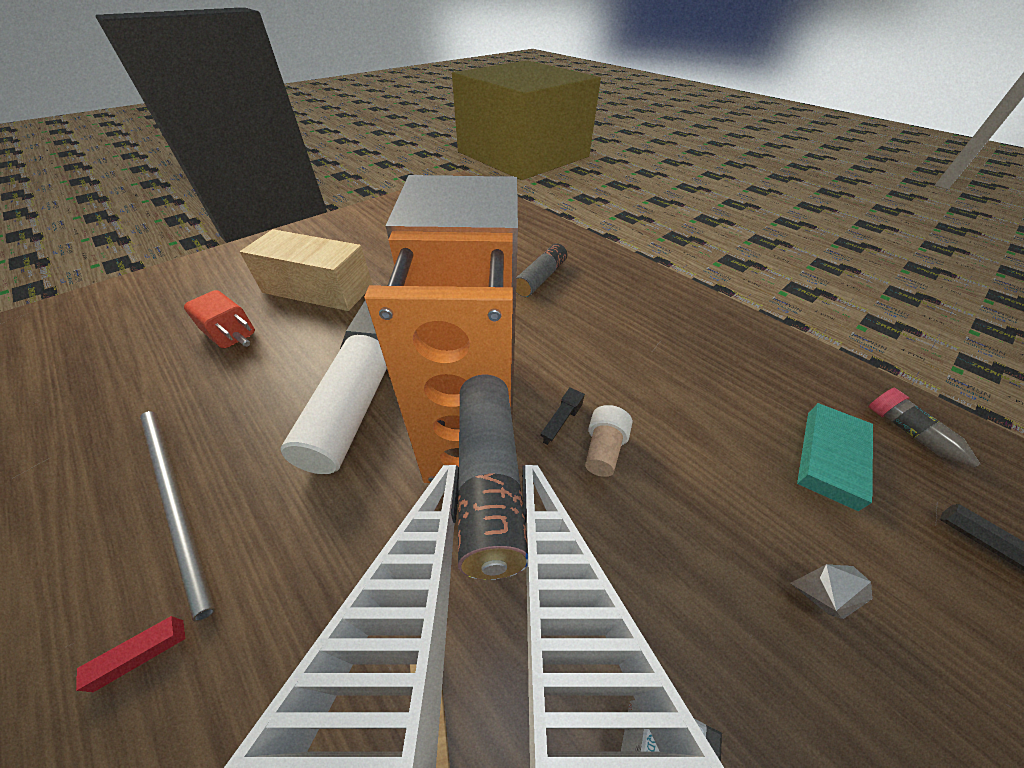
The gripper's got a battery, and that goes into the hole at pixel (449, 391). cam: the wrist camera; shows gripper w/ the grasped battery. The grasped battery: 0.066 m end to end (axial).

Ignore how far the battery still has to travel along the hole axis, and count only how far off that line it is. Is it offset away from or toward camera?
Toward
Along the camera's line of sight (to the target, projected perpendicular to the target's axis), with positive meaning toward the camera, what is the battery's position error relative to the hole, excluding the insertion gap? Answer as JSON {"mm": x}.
{"mm": 2.9}
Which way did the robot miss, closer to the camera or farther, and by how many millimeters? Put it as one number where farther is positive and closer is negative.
-2.9 mm
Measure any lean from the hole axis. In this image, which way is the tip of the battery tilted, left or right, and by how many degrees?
Left, 4 degrees
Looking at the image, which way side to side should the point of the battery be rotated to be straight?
Right
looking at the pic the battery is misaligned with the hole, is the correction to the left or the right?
to the left
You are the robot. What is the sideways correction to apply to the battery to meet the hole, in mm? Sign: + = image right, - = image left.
-13.1 mm
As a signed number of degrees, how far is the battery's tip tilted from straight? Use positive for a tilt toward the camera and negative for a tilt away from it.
-8°
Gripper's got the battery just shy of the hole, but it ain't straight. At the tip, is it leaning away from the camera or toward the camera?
Away
